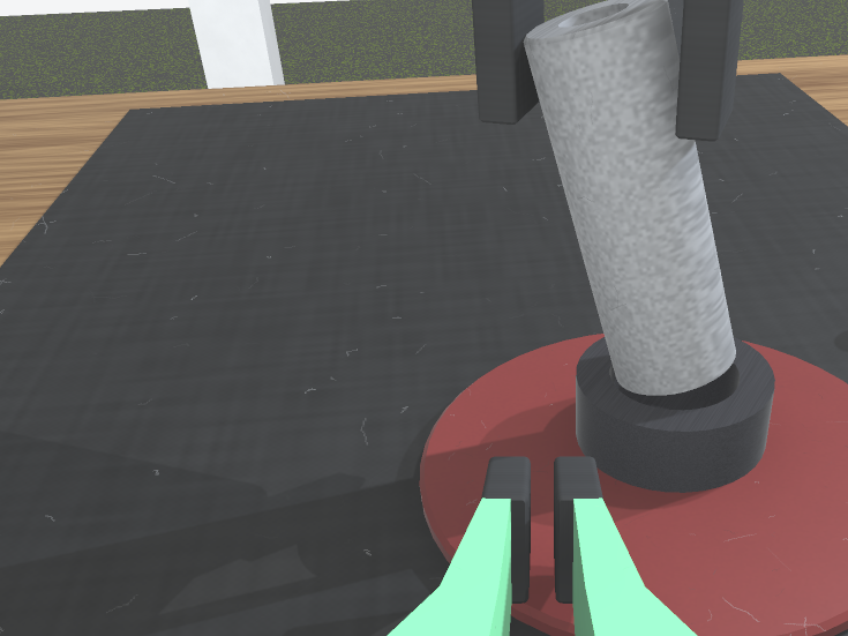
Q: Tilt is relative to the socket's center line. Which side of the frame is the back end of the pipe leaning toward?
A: Left
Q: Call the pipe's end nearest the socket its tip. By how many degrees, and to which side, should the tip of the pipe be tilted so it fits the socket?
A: 15.1° to the left
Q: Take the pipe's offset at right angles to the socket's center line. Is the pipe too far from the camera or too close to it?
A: Too close to the camera, by 1 mm.
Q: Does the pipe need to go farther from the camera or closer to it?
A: Farther from the camera, by 1 mm.
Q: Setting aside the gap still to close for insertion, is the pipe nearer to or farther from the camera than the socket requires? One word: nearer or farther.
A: nearer
